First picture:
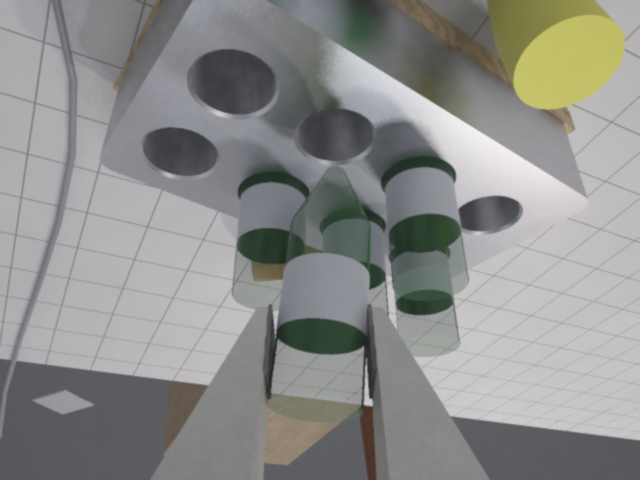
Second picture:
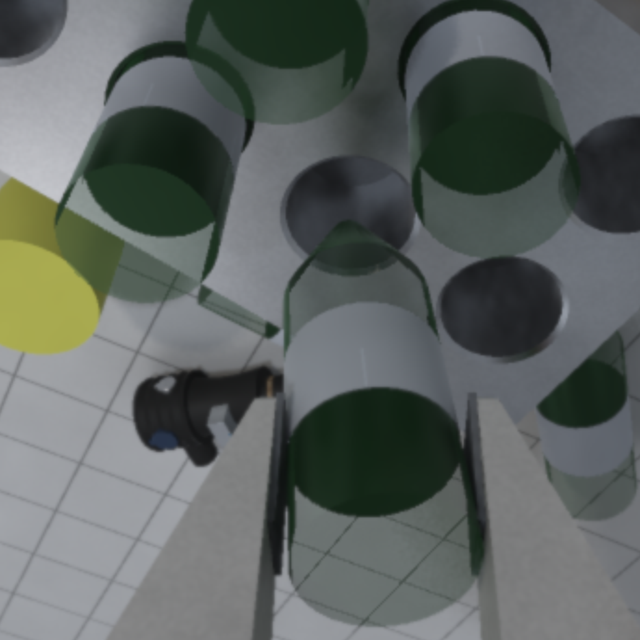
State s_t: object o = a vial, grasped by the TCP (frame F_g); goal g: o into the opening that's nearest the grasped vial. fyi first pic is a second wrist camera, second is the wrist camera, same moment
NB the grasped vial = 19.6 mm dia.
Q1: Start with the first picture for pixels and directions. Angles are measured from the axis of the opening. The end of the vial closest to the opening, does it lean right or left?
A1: It leans right.

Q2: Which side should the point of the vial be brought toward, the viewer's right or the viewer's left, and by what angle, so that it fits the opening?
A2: The viewer's left, 5°

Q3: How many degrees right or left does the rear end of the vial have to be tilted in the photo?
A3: 5° right.

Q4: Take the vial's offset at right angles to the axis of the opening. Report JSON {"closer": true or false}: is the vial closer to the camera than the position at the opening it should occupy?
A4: {"closer": false}
